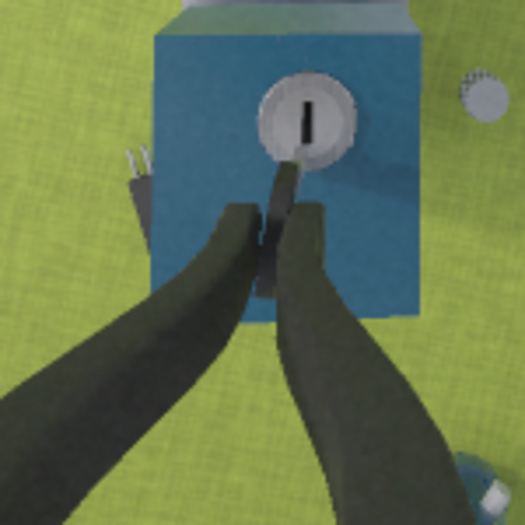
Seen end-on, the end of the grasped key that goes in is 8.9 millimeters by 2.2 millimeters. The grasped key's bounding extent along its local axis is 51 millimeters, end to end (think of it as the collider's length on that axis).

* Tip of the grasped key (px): [300, 155]
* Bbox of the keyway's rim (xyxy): [301, 100, 313, 144]
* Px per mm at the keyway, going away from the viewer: 4.7
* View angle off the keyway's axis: 14°

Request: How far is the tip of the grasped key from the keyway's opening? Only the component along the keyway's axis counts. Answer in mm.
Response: Can't tell exactly from nearly end-on: about 0 to 6 mm. A look from the side would help.
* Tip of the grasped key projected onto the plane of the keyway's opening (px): [300, 155]

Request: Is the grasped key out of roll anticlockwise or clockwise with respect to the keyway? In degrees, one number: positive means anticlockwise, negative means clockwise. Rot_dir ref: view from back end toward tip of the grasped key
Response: -9

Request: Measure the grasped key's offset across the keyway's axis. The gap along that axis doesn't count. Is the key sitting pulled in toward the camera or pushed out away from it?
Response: Pushed out away from the camera, 7.1 mm.

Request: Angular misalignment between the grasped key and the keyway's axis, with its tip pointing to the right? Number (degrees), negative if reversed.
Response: 4

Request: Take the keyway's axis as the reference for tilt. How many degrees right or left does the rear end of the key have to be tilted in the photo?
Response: 4° right.

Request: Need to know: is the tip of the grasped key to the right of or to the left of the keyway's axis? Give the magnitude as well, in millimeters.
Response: Left, 1.0 mm

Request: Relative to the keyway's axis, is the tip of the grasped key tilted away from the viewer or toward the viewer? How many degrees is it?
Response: 0°

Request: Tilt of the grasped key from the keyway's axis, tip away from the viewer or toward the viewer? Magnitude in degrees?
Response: 0°

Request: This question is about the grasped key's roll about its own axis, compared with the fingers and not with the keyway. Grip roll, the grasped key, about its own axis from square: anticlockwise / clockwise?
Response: Clockwise
